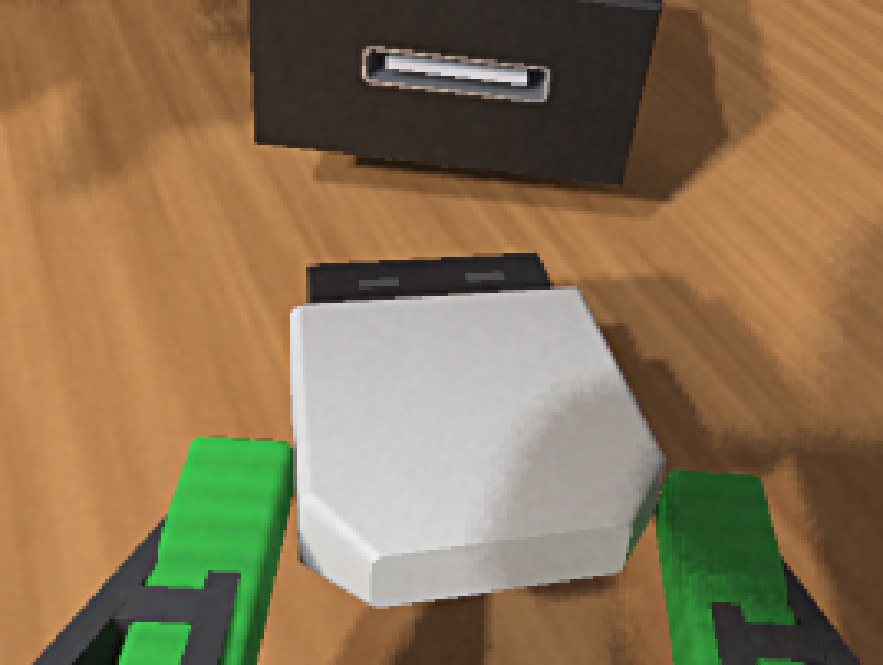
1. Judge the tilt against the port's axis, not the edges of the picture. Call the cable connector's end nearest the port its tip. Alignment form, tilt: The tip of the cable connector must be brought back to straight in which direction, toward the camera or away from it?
The tip must be brought back 11° toward the camera.

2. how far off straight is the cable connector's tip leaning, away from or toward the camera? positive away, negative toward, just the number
+11°

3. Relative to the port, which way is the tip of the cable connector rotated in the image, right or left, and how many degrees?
Left, 14 degrees

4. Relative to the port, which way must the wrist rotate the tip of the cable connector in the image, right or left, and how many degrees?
Right, 14 degrees

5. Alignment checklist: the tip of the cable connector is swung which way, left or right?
left
